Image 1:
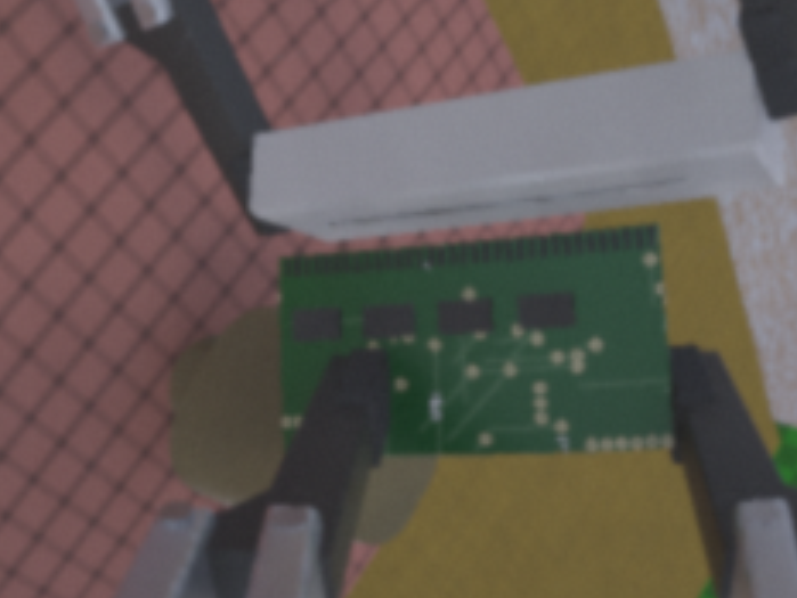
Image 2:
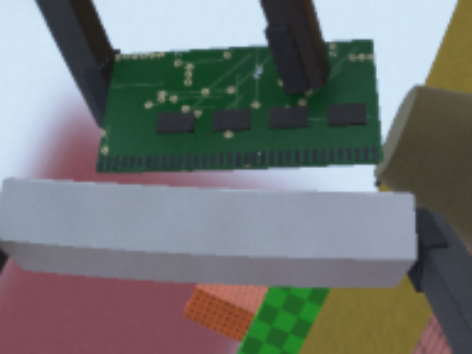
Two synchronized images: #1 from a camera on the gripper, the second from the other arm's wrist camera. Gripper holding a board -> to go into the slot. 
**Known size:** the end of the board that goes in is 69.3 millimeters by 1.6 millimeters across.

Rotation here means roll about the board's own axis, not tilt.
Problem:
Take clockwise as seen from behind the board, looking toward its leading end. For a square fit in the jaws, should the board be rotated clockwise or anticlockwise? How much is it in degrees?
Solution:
Clockwise, 16.2°
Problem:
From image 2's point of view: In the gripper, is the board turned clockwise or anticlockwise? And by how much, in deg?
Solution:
Clockwise, 16.2°
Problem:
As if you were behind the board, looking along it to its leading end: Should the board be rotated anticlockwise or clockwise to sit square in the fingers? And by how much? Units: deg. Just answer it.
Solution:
Clockwise, 16.2°
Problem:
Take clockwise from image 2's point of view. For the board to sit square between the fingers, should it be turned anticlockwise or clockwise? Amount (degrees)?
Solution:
Anticlockwise, 16.2°
